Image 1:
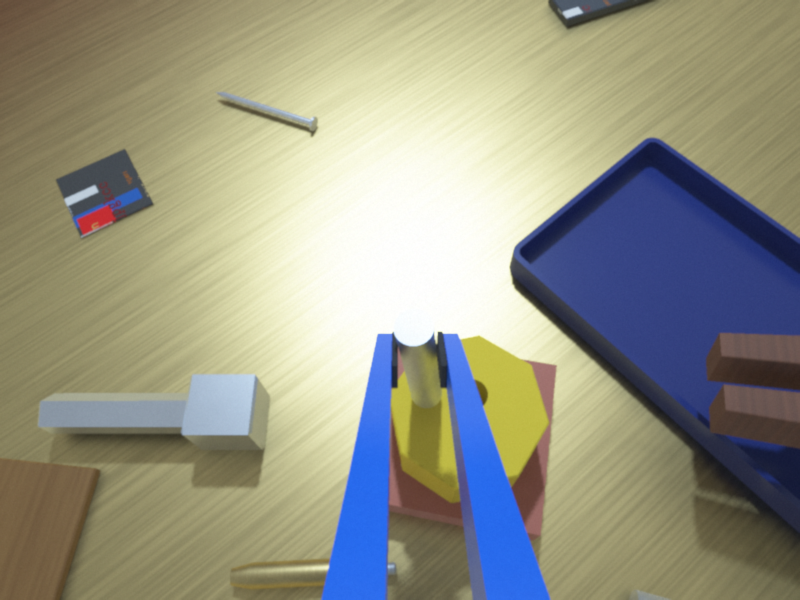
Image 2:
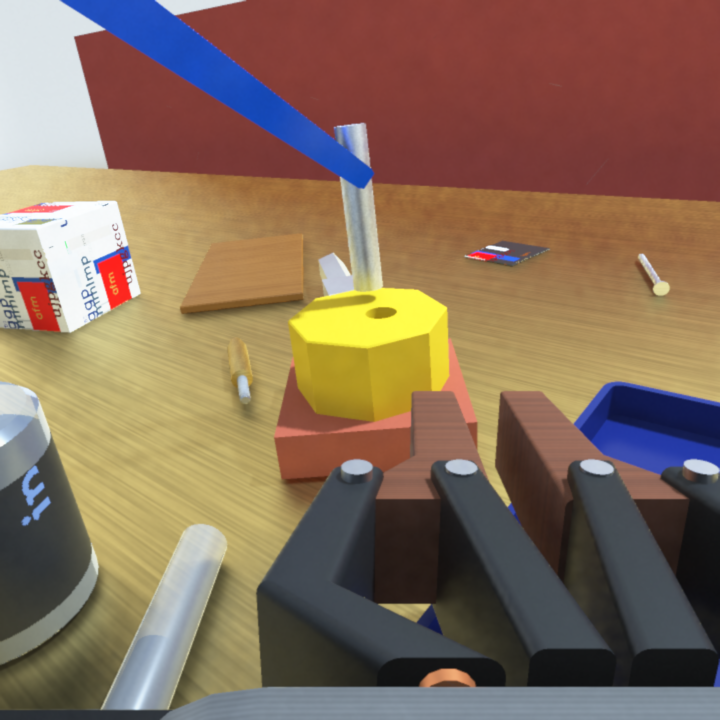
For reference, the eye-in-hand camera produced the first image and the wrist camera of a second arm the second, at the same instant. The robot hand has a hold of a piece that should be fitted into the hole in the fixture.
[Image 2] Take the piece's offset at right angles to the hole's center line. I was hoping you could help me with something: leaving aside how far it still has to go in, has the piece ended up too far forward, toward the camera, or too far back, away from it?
back

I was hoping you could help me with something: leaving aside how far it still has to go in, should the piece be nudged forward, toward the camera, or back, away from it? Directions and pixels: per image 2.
forward

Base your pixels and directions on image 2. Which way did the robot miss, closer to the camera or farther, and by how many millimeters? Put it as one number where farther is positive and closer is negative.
+14 mm

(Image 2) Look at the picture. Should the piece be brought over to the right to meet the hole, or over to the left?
right

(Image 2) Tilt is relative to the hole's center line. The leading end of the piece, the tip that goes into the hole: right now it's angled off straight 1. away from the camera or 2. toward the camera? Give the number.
2

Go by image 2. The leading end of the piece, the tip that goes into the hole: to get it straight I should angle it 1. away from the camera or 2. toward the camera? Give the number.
1

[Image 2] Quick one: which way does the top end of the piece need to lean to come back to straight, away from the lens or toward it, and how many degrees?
Toward the lens, 4°
